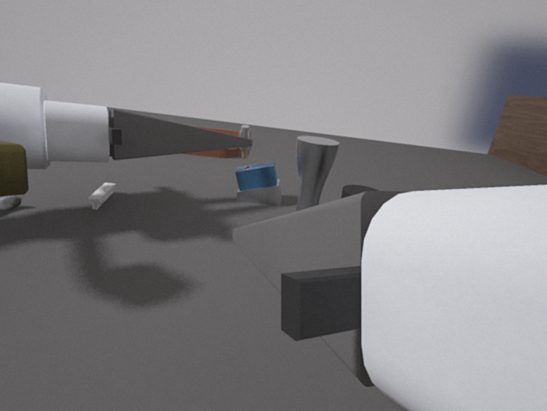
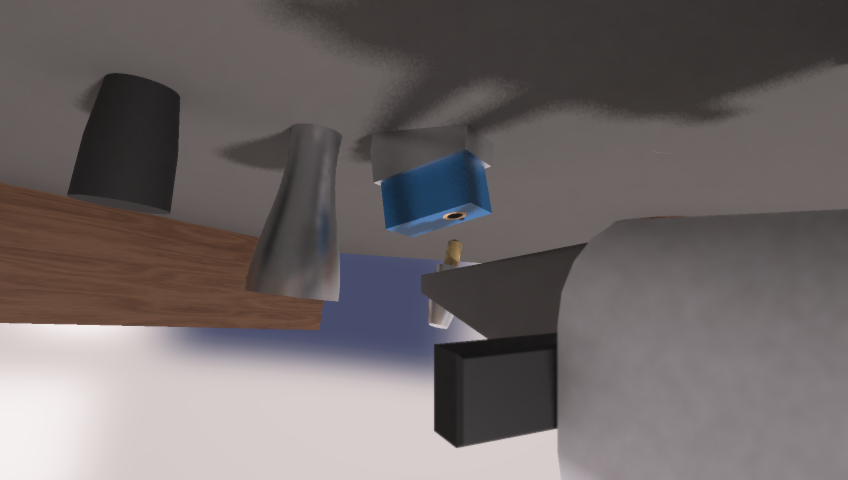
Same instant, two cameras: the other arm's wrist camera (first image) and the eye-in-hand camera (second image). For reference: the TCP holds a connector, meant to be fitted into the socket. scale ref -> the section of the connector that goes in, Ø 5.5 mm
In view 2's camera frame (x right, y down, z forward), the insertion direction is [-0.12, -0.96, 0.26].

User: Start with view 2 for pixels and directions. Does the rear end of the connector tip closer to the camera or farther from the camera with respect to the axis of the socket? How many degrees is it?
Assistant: 6° closer
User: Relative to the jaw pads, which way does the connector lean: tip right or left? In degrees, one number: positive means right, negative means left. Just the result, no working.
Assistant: 19
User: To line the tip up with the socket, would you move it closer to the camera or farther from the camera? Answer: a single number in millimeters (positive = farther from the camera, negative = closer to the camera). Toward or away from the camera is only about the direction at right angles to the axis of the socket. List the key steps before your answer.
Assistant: View 2: tip at x=455, y=241, socket at x=454, y=215
View 1: tip at x=244, y=158, socket at x=247, y=167
Let g be the gap along the axis, d the offset away from view 2's camera, and s the offset to the right in view 2
s ≈ -1.1 mm
In view 2 it looks 9.6 mm out along the axis: 0.95 g + 0.3 d = 9.6
In view 1 it looks -0.7 mm across the axis (right is positive): 0.58 d - 0.81 s = -0.7
Solving: g = 11.0 mm, d = -2.7 mm
Answer: 2.7
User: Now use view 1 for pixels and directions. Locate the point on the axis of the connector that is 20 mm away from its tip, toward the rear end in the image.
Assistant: x=245, y=139
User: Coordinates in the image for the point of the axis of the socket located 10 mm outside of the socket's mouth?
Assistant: x=245, y=158
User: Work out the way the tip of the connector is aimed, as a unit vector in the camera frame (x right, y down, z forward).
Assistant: [-0.07, 0.82, 0.56]
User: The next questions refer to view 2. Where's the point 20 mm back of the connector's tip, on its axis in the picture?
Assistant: x=445, y=292
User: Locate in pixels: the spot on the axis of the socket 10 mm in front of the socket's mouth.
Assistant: x=458, y=240
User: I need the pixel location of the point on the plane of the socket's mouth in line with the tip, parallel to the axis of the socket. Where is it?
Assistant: x=451, y=214
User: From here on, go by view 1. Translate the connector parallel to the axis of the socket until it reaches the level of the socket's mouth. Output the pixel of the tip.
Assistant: x=246, y=168
